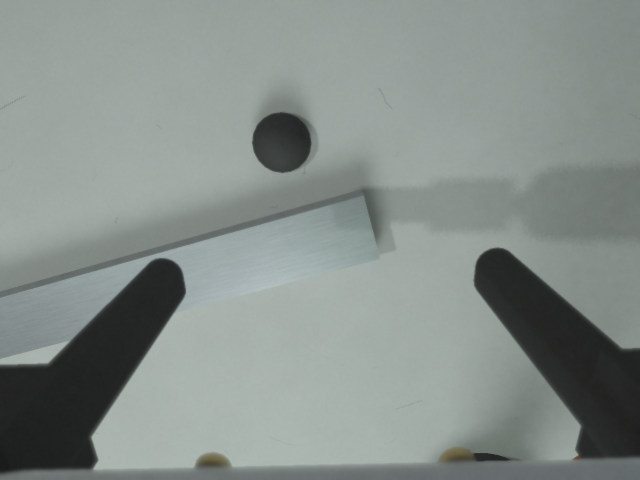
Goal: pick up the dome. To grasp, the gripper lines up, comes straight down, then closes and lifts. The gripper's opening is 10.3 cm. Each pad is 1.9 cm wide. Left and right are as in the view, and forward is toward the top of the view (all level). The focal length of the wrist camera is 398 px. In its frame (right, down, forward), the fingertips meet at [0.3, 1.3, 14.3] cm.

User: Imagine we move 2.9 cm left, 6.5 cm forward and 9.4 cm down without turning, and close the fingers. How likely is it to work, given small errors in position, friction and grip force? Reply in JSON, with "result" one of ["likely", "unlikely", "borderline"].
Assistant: {"result": "unlikely"}

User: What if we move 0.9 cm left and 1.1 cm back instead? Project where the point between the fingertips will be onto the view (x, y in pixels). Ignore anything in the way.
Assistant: [303, 301]

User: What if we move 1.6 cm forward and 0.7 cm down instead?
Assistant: [328, 227]
